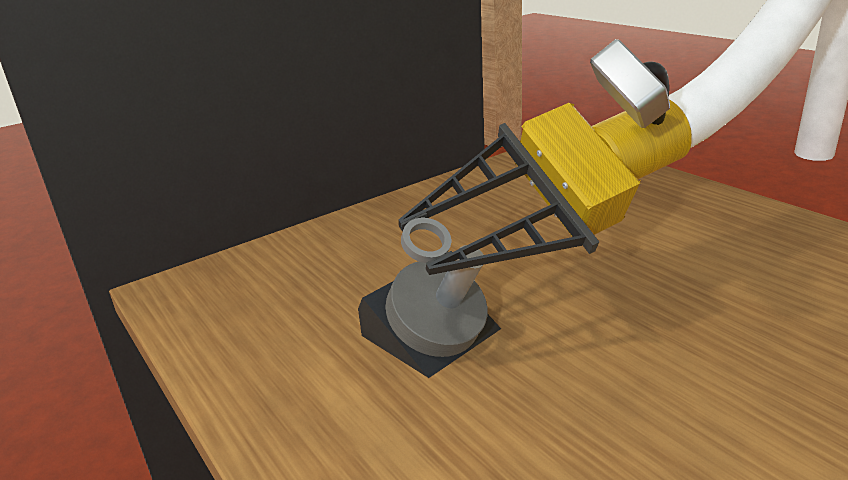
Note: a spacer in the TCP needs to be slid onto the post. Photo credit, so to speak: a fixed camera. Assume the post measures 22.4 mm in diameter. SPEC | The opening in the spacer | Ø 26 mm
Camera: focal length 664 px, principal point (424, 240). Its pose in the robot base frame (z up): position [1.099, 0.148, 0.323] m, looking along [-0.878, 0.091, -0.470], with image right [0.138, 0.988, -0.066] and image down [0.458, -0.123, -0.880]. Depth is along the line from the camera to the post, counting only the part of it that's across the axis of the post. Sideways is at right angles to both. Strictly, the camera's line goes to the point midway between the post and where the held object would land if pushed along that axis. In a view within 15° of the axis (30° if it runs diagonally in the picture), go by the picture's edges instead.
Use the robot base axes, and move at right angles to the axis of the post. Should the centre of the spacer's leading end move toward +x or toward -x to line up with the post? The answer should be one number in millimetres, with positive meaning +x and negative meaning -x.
-8.1

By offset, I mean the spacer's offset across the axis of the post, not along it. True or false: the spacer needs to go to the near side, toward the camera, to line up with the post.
False

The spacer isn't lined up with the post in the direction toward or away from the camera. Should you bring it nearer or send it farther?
Farther
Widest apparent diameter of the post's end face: 29 px
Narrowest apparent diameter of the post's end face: 21 px
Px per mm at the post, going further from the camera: 0.9
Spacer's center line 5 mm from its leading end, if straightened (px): (426, 239)

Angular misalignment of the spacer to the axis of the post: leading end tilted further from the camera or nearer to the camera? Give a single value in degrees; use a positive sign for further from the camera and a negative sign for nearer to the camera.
3

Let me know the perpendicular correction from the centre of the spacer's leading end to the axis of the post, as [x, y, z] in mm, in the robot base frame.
[-8.1, 41.6, -10.0]
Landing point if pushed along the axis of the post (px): (418, 257)
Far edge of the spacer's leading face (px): (433, 227)
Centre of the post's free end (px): (471, 256)

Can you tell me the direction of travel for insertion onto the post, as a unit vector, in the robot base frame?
[-0.40, -0.29, -0.87]

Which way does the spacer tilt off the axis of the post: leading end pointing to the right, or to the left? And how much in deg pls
Right, 3 degrees

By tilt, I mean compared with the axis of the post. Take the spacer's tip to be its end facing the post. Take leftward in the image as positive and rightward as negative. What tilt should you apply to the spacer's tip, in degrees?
3°
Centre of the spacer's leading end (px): (424, 243)
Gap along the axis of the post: 16.8 mm
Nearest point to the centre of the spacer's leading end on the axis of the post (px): (478, 243)
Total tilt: 4 degrees
